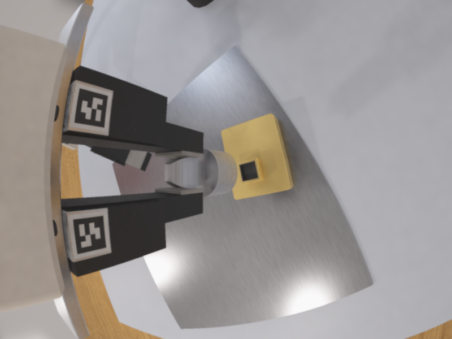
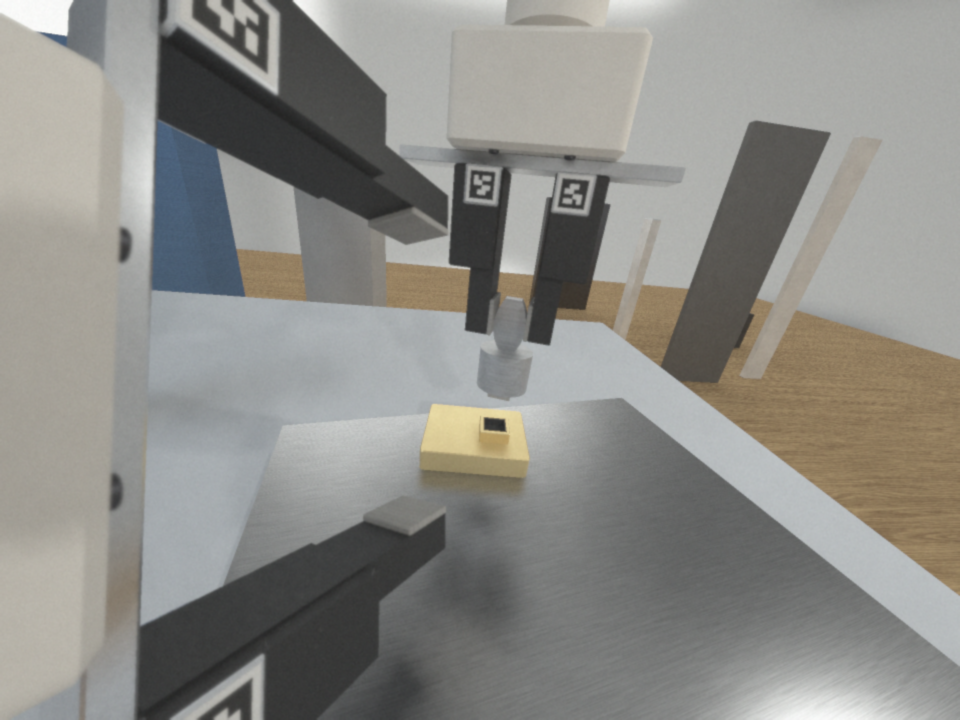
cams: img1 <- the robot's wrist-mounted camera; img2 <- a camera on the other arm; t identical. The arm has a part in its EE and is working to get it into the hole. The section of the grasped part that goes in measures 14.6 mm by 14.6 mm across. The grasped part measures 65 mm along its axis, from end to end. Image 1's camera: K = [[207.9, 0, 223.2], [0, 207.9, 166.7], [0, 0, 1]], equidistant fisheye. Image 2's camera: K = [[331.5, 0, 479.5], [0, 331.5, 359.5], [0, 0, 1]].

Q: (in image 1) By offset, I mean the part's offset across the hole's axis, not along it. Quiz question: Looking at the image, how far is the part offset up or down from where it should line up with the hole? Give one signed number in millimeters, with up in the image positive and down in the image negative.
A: -1.5 mm
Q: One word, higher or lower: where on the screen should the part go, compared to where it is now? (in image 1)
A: higher
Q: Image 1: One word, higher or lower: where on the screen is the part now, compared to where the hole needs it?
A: lower
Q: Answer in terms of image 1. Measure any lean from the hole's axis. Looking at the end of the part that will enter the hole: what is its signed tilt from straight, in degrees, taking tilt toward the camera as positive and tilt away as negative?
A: 2.5°
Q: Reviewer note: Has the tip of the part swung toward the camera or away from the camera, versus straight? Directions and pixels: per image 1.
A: The tip has swung 2.5° toward the camera.
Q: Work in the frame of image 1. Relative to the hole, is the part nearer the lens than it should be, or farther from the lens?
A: Farther
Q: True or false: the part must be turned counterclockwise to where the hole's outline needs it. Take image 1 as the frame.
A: True
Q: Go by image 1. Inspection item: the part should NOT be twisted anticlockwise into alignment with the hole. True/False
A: False
